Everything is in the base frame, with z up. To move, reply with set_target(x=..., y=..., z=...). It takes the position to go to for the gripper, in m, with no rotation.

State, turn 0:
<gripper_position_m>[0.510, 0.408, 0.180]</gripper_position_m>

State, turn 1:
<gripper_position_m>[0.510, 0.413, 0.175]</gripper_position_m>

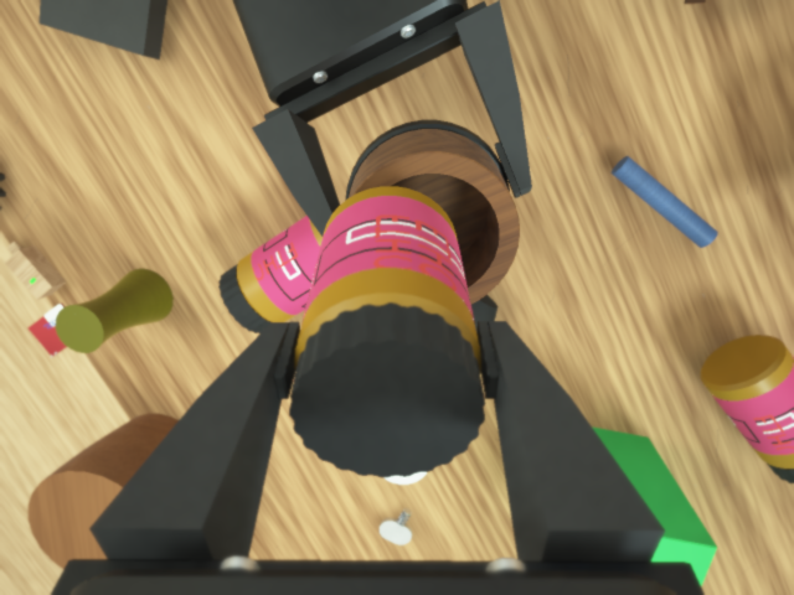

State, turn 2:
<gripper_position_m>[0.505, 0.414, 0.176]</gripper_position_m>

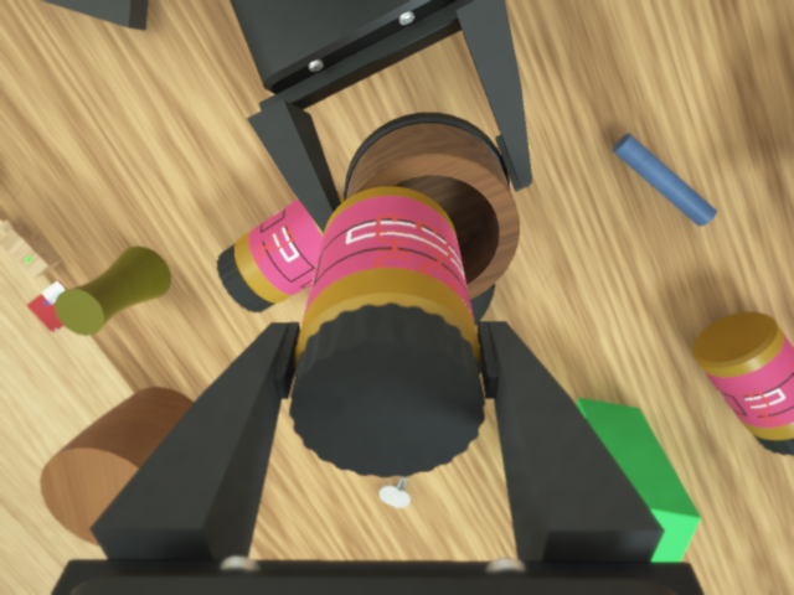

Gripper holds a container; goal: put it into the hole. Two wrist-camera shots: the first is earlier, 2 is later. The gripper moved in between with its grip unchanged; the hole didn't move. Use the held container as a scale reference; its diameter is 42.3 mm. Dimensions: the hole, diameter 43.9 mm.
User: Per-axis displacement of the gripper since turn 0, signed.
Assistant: [-0.005, 0.006, -0.004]

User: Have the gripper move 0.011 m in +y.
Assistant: set_target(x=0.505, y=0.425, z=0.176)
